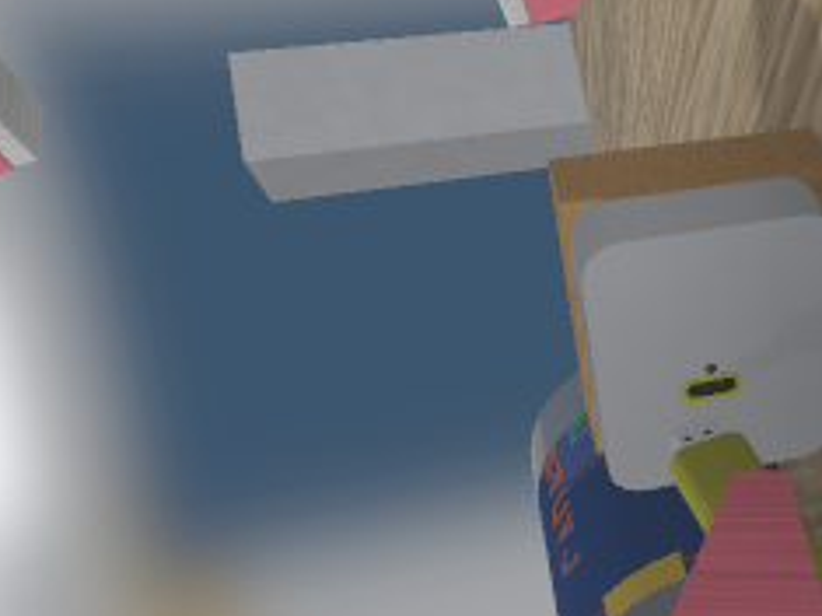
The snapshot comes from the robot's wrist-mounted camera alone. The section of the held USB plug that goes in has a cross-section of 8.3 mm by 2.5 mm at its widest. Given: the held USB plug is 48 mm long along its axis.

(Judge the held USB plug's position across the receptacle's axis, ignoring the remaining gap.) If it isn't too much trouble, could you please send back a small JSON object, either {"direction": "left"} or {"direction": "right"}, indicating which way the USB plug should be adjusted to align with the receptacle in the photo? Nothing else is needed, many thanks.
{"direction": "right"}

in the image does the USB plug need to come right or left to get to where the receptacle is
right

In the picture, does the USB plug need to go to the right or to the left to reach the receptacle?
It needs to go to the right.

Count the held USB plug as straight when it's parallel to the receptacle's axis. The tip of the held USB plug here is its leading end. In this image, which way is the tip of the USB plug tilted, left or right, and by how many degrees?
Left, 9 degrees

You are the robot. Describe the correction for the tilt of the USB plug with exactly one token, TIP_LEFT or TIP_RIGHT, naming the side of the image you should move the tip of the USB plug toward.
TIP_RIGHT

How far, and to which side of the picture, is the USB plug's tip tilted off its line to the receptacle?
9° to the left
